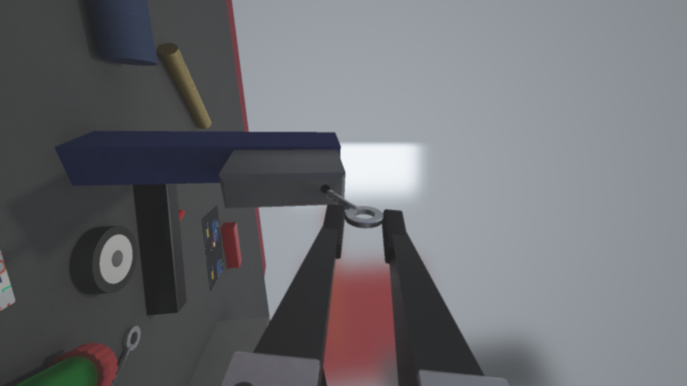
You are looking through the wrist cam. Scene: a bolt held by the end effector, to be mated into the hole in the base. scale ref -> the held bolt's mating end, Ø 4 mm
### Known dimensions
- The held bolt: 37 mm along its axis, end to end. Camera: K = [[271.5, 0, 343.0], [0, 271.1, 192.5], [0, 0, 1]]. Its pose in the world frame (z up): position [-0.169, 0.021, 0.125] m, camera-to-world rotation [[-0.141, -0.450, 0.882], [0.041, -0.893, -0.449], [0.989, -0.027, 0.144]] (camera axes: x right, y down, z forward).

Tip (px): (328, 193)
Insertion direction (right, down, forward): [-0.14, -0.47, 0.87]
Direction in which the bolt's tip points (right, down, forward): [-0.54, -0.32, 0.78]
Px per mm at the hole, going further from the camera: 1.8
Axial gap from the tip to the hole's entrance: 0.9 mm
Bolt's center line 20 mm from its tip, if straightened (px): (333, 215)
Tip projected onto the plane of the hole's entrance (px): (328, 192)
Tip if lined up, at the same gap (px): (325, 189)
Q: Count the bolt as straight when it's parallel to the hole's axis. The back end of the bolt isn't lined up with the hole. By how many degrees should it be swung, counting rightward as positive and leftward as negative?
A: -25°
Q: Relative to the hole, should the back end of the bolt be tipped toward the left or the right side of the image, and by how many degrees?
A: Toward the left side, 25 degrees
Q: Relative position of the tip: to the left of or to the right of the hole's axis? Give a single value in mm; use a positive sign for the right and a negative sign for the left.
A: +1.4
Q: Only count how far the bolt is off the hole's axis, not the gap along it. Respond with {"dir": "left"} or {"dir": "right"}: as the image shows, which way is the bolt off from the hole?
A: {"dir": "right"}
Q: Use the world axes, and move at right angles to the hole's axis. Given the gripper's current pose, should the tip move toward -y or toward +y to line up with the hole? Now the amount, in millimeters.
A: 2.0 mm +y
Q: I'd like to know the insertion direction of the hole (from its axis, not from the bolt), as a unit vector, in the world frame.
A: [1.00, 0.02, 0.00]
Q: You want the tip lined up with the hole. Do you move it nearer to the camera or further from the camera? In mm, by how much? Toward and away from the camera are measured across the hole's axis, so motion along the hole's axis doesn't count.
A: 2.3 mm nearer
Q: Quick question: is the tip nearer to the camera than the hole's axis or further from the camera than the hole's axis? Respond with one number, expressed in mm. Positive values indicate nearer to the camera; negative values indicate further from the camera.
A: -2.3
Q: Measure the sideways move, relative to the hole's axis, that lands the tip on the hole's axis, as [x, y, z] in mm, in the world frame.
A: [0.0, 2.0, -1.8]
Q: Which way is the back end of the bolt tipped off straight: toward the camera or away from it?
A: The back end is tipped toward the camera.
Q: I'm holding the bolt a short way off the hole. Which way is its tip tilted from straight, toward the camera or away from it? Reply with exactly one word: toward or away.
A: away
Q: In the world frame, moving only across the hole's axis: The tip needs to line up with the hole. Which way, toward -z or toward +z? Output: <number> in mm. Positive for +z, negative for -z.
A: -1.8
